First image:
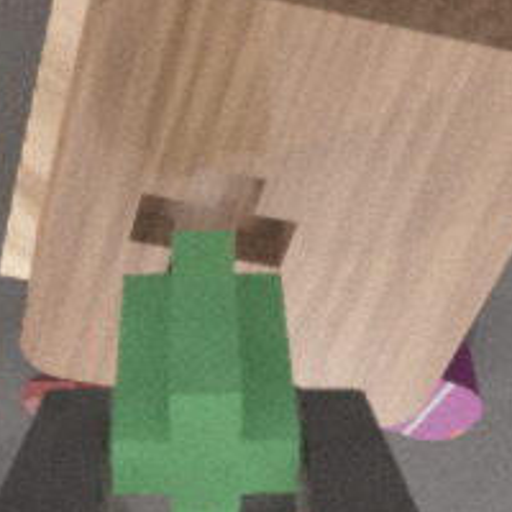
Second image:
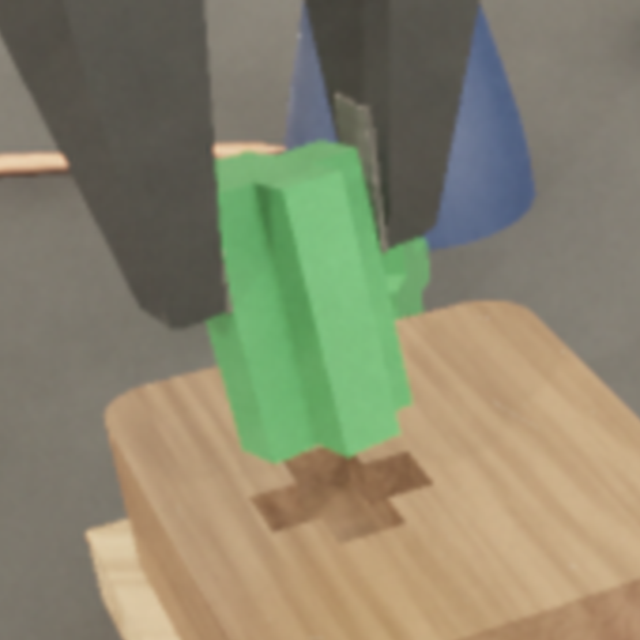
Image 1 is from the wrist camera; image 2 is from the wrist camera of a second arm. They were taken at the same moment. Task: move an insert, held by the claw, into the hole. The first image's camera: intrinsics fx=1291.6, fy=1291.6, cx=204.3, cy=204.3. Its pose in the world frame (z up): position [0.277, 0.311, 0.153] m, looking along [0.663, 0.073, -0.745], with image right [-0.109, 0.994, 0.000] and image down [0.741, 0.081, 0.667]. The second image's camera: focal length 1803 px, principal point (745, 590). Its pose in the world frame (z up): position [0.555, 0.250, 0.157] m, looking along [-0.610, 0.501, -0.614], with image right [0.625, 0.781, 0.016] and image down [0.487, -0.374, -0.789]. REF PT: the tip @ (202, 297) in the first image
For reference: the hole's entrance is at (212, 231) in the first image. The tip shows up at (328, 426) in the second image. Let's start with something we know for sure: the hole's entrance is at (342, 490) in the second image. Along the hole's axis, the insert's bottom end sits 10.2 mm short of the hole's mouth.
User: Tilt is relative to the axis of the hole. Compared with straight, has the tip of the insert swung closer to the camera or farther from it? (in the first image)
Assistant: farther
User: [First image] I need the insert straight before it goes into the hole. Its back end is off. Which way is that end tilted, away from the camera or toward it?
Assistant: Toward the camera.
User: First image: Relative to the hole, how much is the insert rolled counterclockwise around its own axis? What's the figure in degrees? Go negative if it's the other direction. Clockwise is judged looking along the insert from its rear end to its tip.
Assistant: 14
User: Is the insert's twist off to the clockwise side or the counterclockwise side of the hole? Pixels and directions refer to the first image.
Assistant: counterclockwise
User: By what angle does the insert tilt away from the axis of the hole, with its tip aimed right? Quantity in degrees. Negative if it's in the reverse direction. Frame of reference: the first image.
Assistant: -1
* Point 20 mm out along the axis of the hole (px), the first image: (213, 350)
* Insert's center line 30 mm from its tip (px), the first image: (205, 465)
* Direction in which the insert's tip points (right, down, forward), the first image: [-0.01, -0.51, 0.86]
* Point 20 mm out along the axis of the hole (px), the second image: (320, 344)
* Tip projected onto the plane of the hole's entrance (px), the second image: (339, 499)
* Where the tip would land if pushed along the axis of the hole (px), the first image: (202, 239)
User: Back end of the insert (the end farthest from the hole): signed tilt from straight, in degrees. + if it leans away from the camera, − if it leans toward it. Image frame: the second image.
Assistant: 10°
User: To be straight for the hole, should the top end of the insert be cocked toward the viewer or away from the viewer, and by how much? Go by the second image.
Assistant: Toward the viewer, 10°
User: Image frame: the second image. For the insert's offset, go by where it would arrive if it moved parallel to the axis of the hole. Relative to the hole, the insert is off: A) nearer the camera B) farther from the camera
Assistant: A
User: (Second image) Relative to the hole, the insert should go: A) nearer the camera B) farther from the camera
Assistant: B
